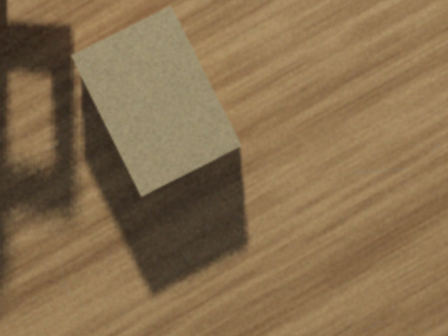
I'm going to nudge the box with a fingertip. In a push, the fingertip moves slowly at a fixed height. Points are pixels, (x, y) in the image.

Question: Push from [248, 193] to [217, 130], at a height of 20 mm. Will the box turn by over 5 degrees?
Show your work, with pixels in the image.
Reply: In the image, it goes mostly up.
The center of mass is at [158, 101].
The push's line passes right of the center of mass.
Pushing up, right of the center of mass, turns it counterclockwise.
Answer: Yes
